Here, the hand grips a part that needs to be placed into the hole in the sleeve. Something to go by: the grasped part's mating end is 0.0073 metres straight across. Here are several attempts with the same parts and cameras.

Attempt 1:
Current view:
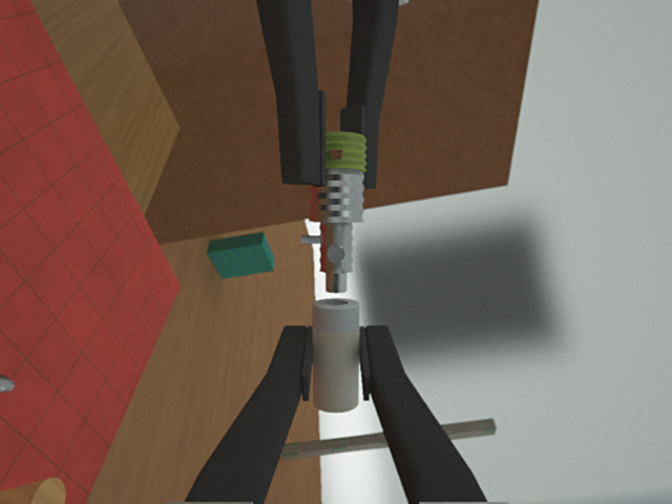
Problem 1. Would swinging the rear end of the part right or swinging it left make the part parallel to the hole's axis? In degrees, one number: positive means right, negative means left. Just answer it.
0
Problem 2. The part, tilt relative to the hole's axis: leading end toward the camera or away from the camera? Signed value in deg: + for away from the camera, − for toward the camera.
0
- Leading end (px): [335, 291]
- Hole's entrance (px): [335, 302]
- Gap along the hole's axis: 3.7 mm

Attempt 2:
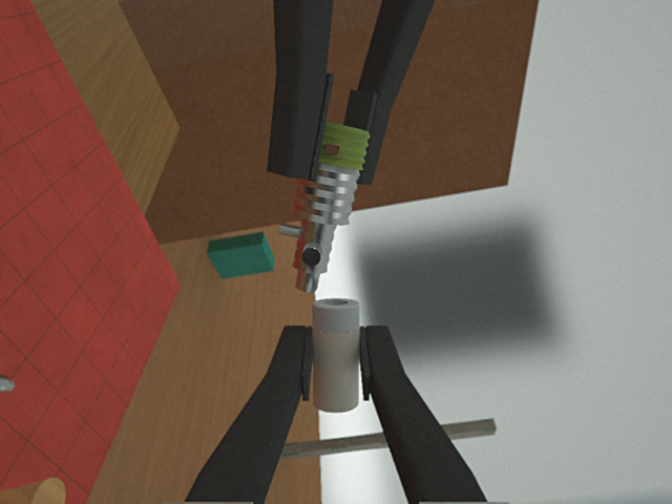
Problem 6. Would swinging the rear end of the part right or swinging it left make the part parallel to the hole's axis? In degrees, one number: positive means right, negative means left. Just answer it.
-11
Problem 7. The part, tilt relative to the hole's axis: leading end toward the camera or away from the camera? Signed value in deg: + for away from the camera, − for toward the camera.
9
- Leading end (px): [306, 288]
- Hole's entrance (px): [335, 302]
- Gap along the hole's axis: 6.1 mm

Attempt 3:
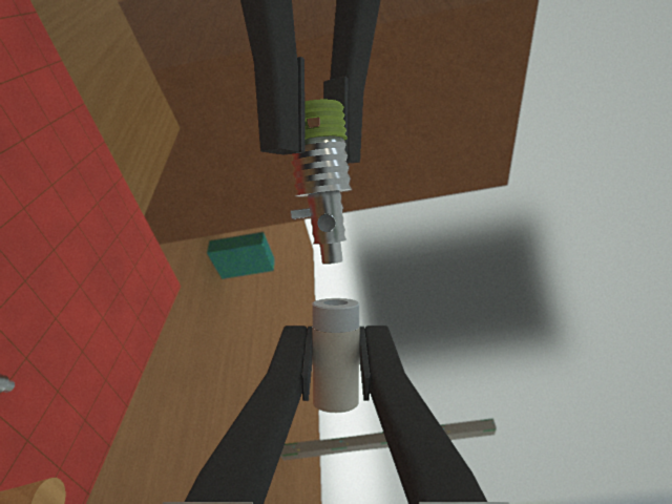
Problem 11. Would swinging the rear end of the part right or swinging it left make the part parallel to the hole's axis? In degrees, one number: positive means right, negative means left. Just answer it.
7
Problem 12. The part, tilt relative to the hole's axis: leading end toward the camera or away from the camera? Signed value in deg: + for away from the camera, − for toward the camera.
0
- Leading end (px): [332, 262]
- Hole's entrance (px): [335, 302]
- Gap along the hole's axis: 13.4 mm

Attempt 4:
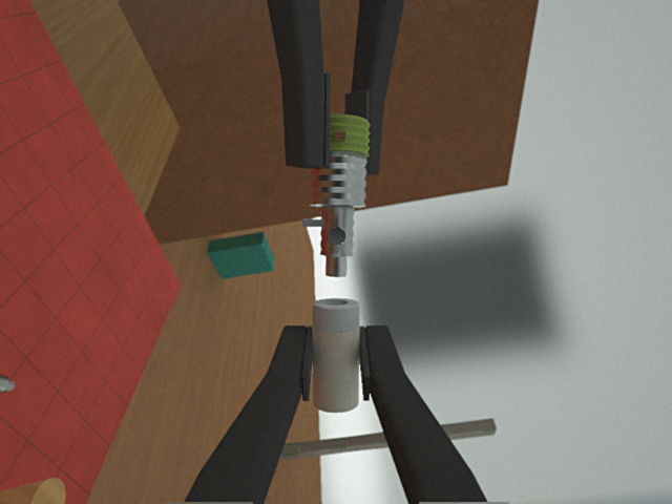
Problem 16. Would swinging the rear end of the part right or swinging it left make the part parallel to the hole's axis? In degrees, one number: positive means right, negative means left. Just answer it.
-1
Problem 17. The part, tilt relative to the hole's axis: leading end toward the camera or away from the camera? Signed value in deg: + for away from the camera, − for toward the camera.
-2
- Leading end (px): [335, 276]
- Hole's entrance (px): [335, 302]
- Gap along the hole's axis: 9.0 mm

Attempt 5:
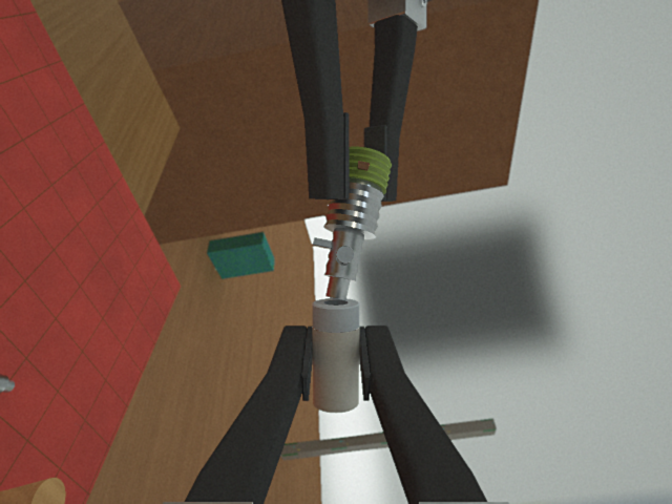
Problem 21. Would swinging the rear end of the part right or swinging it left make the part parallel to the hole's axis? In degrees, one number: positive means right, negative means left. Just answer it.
-12
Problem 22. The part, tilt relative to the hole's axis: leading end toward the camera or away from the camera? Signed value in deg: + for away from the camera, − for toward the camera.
-14
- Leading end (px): [335, 298]
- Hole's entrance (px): [335, 302]
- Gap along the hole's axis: 1.2 mm
